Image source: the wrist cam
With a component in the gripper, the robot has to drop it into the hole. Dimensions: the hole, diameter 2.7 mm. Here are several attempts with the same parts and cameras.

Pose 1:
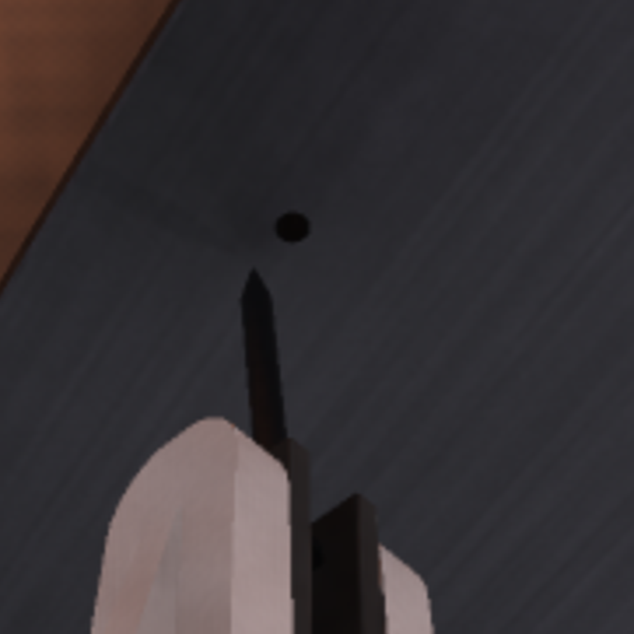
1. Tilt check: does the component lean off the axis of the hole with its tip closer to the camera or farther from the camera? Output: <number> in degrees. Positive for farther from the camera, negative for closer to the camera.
-5.1
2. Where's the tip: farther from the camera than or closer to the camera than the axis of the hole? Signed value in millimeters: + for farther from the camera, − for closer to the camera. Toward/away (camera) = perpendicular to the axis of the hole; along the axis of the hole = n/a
3

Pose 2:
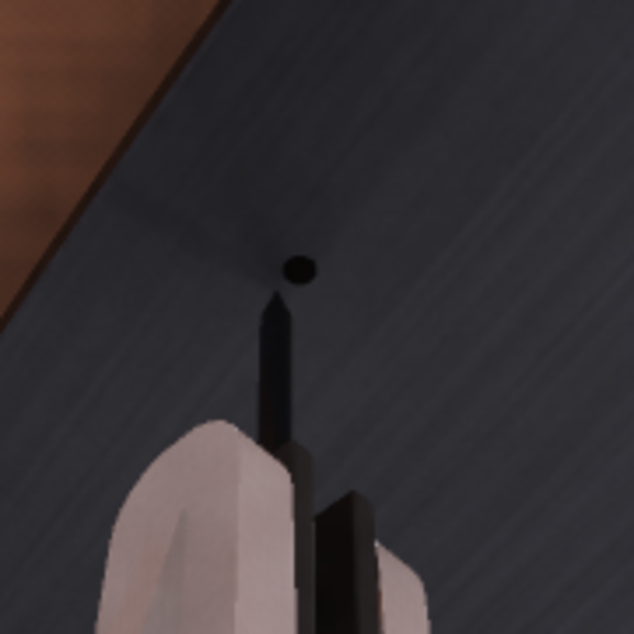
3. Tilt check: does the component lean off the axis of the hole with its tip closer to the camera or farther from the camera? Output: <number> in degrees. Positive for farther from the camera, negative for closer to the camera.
0.3
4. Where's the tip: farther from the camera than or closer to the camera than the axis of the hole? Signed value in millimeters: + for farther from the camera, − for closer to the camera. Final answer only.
2

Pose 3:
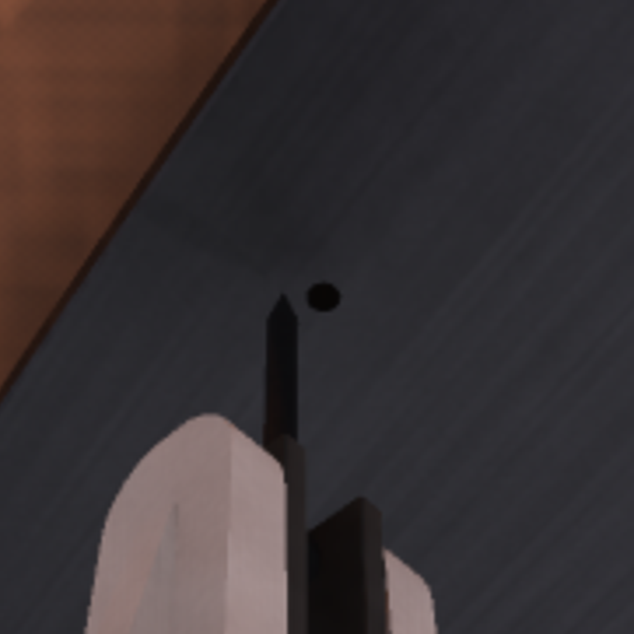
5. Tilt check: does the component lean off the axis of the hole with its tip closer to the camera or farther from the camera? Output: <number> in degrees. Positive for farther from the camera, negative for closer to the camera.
-1.3
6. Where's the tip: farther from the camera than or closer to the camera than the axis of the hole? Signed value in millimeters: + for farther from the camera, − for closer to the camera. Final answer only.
-1

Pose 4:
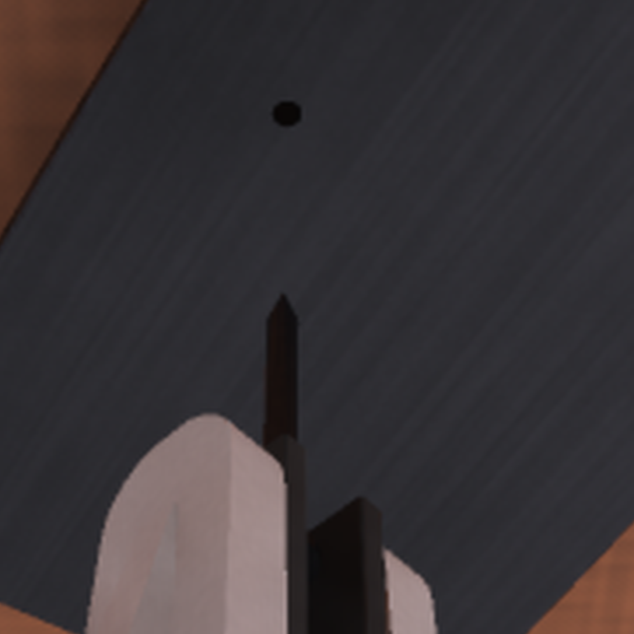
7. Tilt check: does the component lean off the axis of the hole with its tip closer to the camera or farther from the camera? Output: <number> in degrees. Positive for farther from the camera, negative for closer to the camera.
0.0
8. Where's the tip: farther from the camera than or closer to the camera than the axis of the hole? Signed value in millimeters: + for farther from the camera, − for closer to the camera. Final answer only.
0

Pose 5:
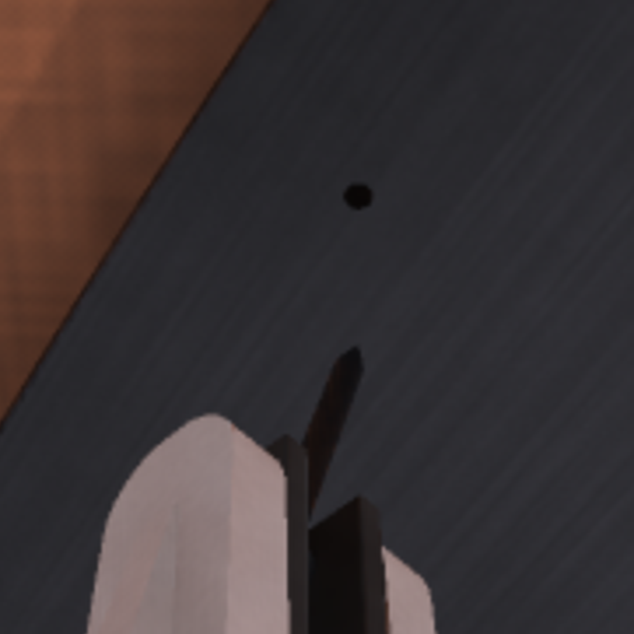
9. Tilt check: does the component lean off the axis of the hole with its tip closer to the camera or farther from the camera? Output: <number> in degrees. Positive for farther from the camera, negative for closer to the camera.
4.7
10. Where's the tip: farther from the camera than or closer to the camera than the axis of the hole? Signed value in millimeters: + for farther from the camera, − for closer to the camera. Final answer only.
-1

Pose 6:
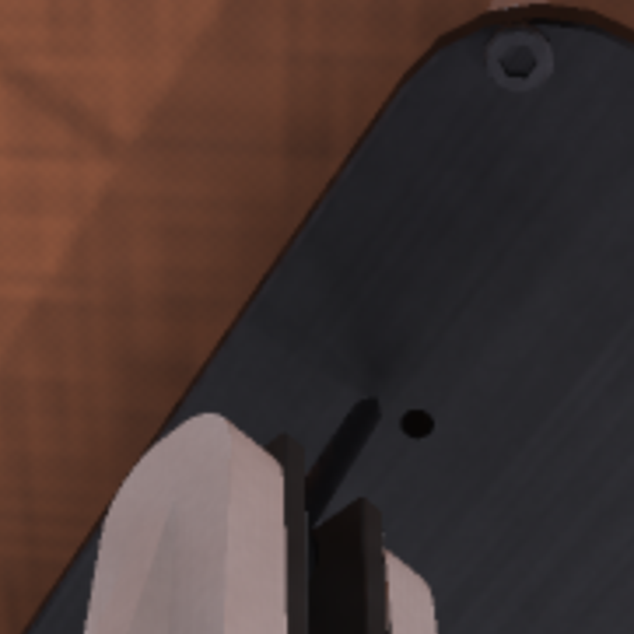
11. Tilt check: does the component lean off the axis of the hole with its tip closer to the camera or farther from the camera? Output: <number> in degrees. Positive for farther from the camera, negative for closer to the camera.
8.1
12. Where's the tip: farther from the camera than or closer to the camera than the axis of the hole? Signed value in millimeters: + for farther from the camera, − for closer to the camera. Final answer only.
-2
